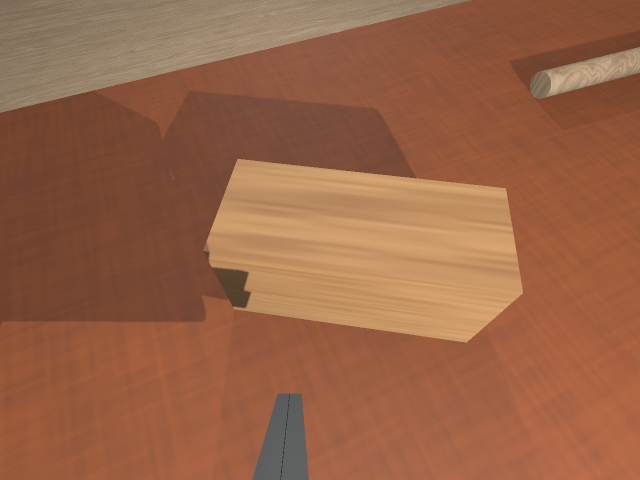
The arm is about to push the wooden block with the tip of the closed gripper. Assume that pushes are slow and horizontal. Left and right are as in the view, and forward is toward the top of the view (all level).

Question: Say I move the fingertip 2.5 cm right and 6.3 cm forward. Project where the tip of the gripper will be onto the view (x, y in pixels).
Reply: (354, 249)

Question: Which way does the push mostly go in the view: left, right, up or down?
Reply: up

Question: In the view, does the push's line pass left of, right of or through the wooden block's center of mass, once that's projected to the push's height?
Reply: Through it

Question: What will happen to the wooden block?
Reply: It slides along with almost no turn.

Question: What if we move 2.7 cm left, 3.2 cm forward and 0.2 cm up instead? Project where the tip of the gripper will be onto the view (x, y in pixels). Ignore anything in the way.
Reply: (224, 316)

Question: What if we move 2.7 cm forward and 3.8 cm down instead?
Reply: (299, 357)

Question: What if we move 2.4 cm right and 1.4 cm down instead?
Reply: (357, 413)
